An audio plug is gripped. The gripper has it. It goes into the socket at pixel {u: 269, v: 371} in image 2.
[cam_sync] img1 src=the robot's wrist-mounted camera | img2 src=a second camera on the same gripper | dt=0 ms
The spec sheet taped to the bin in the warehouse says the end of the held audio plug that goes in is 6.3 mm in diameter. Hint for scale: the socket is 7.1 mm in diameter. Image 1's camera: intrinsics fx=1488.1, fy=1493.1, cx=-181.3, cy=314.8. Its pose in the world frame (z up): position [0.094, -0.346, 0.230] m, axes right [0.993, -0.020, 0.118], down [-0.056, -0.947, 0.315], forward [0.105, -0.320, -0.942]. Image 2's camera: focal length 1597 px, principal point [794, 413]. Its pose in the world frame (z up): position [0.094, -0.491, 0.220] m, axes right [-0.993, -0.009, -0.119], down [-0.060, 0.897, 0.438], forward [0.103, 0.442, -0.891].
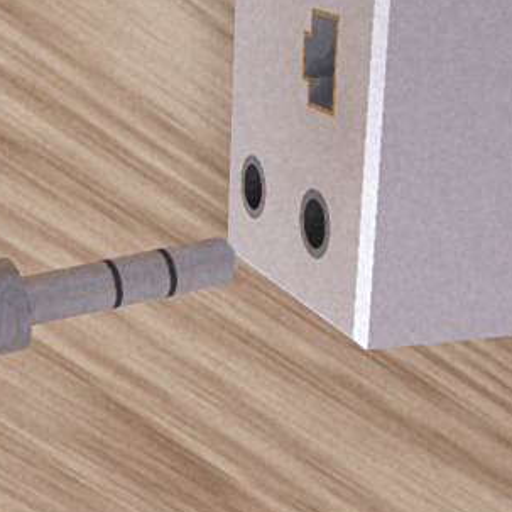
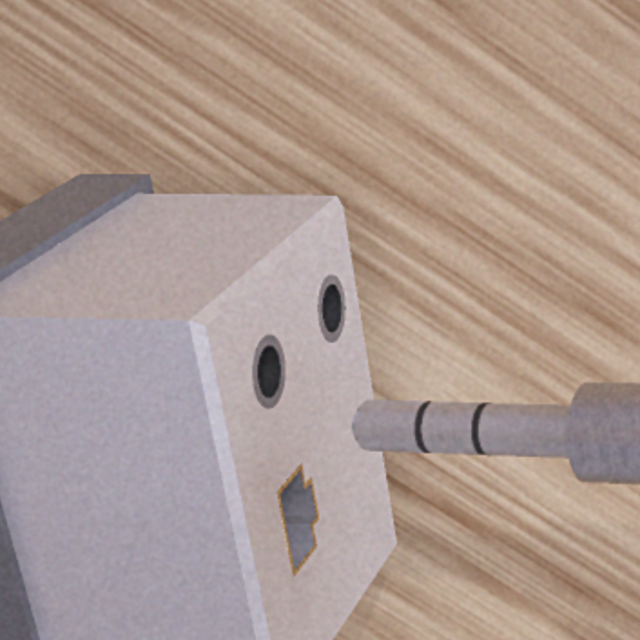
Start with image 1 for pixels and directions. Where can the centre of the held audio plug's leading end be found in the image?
[228, 259]

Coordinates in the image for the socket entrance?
[314, 223]

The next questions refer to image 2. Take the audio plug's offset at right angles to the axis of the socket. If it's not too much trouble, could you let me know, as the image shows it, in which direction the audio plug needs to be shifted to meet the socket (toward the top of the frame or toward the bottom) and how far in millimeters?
Toward the top of the frame, 6.5 mm

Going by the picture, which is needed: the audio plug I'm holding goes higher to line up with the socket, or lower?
higher

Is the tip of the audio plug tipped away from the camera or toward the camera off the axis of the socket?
away

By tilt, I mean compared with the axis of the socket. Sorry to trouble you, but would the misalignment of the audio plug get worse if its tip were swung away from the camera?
Yes

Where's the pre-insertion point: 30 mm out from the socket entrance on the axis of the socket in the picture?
[488, 377]

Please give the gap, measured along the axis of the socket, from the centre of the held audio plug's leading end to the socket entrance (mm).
17.8 mm

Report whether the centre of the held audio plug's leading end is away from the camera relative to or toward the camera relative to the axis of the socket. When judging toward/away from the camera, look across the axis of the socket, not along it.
toward

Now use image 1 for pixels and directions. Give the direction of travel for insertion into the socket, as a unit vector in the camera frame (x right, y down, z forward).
[0.99, -0.09, 0.09]

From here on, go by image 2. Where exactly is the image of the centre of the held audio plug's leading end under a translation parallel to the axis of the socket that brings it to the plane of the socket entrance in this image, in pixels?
[224, 421]

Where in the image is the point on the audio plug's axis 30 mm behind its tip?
[586, 432]

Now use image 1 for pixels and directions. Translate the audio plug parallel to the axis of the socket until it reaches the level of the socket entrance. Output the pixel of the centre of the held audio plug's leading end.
[360, 247]

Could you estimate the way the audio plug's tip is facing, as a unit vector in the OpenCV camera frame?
[0.96, -0.20, 0.20]

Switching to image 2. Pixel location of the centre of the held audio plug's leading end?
[361, 425]

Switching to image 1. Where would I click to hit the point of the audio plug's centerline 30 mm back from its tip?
[13, 304]
